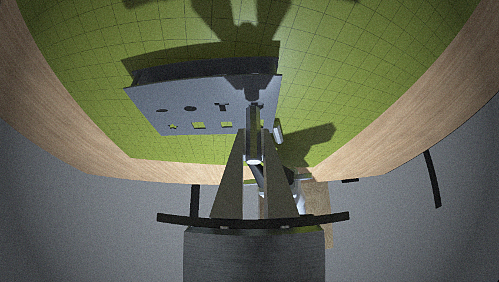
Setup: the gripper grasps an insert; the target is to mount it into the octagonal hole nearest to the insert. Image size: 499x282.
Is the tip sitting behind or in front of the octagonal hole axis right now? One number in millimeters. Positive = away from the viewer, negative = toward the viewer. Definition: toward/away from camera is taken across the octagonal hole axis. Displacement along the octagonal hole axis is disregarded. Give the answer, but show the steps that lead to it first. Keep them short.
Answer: Tip at [252, 109], octagonal hole at [256, 106]
Gap along the axis ≈ 7.8 mm
Pushed straight in, it lands at [252, 101]
Its miss has a component of 4.5 px toward the viewer
Scale that way ≈ 0.73 px/mm
Offset = 4.5 / 0.73 = 6.2 mm
So: -6.2

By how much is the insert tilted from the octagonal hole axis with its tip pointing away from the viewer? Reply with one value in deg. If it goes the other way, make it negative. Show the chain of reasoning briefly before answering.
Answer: Tip at [252, 109]
30 mm back along its center line: [253, 142]
If it were straight, that would be at [253, 142]
The difference has a component of 0.4 px toward the viewer
At about 0.61 px/mm, that's 0.4 / 0.61 = 0.7 mm
Its back end leans asin(0.7 / 30) = 1° that way, so its tip points away from the viewer
So: +1

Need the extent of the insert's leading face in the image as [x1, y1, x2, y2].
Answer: [247, 105, 258, 112]
